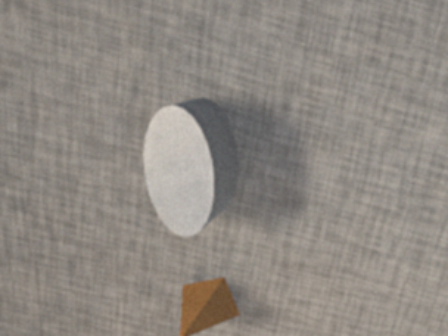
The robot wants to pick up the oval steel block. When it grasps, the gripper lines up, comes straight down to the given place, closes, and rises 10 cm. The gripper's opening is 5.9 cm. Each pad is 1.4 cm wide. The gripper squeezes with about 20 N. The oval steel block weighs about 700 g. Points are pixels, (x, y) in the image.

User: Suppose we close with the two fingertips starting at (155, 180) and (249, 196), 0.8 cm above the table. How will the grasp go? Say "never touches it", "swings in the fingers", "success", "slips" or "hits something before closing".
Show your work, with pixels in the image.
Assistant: Way in: clear.
The fingers overlap it by 3.0 cm from their tips.
Width at the pads: 3.6 cm
Once gripped, the pads press on it about 10° from head-on.
Weight: about 700 g
Center of mass: (194, 166), 1.7 cm horizontally from the middle of where it's gripped
The pads can hold that.
Answer: success
